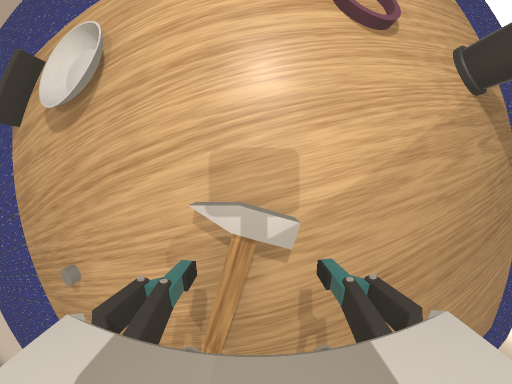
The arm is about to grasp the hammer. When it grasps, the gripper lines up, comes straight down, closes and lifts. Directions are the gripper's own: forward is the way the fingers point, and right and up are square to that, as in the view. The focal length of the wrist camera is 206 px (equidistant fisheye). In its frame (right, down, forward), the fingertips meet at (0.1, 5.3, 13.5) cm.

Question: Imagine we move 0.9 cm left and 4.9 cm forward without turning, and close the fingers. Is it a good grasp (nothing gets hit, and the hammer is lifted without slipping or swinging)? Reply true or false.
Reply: true
